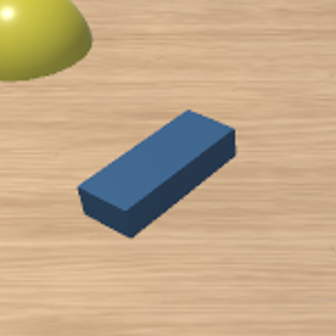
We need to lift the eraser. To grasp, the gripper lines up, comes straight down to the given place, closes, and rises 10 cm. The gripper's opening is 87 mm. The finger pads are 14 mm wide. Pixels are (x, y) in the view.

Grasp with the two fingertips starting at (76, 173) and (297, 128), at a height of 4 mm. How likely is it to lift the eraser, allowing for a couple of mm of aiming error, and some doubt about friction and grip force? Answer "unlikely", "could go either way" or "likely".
could go either way
